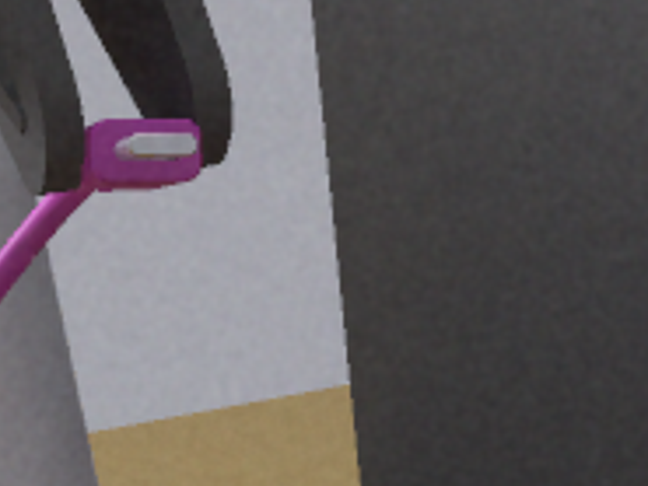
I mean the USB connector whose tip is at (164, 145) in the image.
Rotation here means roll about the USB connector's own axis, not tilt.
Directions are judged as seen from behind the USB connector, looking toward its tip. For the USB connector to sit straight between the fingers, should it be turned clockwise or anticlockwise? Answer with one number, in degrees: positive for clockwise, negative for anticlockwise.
9
